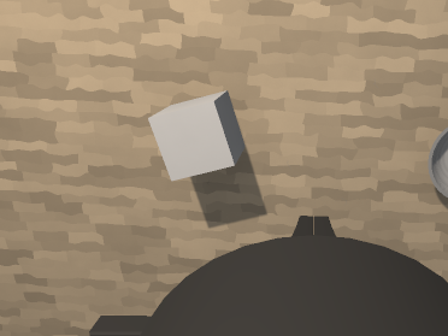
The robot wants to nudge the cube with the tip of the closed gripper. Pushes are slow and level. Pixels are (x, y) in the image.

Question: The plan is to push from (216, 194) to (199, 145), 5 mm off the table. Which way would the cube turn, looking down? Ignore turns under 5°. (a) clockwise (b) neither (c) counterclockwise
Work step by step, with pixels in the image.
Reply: In the image, it goes mostly up.
The center of mass is at (200, 133). Projected to the push's height, it's at (207, 127).
The push's line passes left of the center of mass.
Pushing up, left of the center of mass, turns it clockwise.
Answer: a
